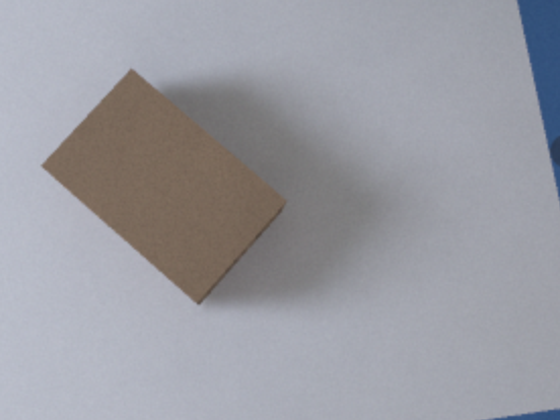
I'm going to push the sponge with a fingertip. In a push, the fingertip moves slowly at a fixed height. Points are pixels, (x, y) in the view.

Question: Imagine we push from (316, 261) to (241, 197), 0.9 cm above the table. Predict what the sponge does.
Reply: It slides, and turns counterclockwise by about 15° (seen from above).
